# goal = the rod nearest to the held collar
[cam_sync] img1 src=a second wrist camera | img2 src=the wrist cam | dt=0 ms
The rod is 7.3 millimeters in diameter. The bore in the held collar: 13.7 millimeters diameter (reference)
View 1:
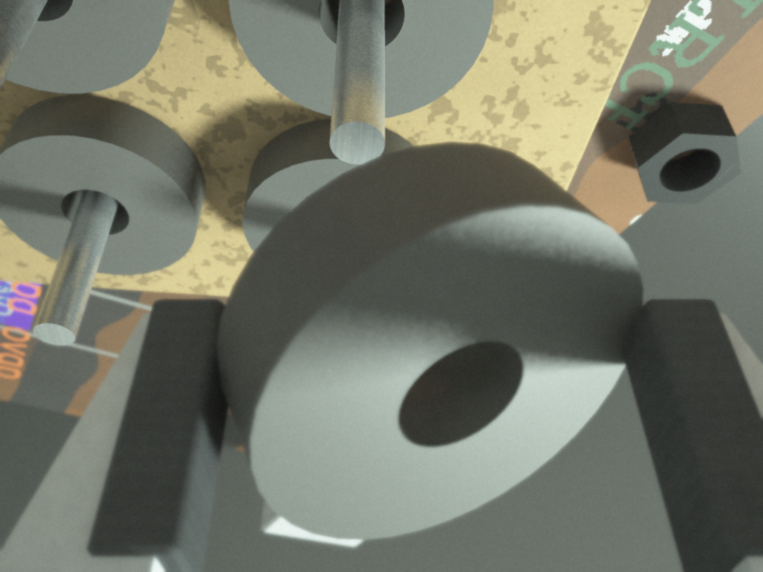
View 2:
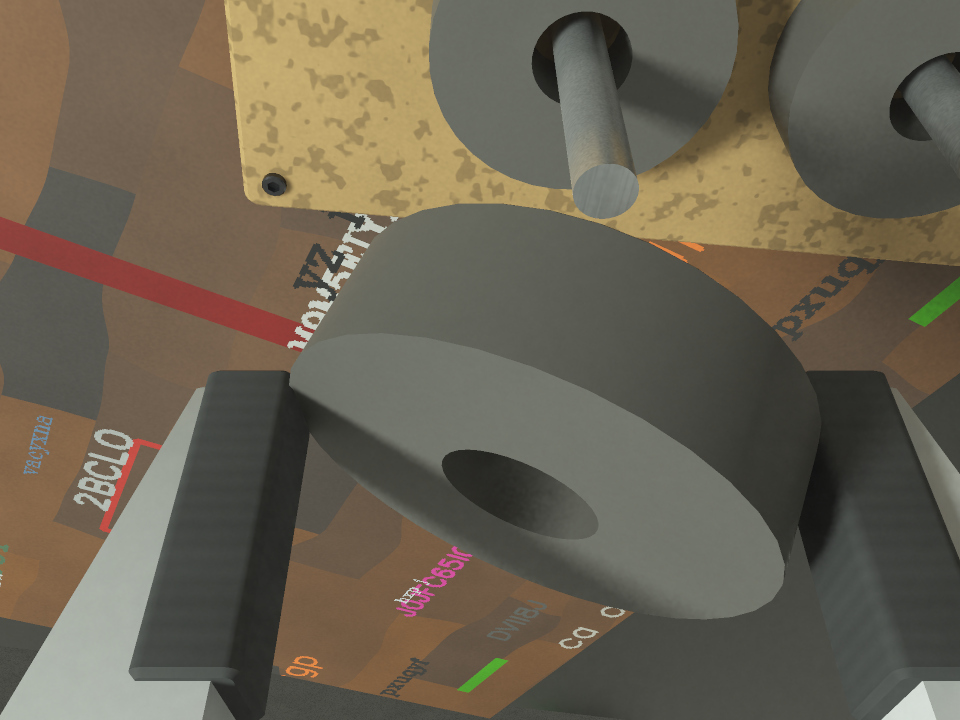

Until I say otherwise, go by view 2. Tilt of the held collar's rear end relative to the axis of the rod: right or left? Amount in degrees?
26 degrees left
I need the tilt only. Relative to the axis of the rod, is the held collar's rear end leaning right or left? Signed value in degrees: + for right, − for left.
-26
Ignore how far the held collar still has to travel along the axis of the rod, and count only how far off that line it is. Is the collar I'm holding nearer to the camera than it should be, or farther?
It's nearer than it should be.
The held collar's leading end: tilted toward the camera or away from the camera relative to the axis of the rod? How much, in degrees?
8 degrees toward
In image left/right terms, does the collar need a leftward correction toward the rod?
No
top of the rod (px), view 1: (357, 143)
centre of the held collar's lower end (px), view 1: (407, 318)
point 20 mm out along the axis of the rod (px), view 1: (353, 259)
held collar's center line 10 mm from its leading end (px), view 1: (450, 380)
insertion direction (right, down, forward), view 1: [0.00, -0.79, 0.61]
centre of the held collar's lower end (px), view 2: (571, 375)
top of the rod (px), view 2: (605, 192)
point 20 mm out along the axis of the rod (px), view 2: (628, 314)
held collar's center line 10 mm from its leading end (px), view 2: (529, 471)
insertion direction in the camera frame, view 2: [0.00, -0.72, 0.70]
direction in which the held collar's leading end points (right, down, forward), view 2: [0.40, -0.79, 0.47]
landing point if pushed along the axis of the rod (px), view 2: (551, 189)
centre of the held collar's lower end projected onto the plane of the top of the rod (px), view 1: (402, 145)
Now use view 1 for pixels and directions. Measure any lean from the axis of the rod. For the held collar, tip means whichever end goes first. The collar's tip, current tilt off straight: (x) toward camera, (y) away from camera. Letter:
y
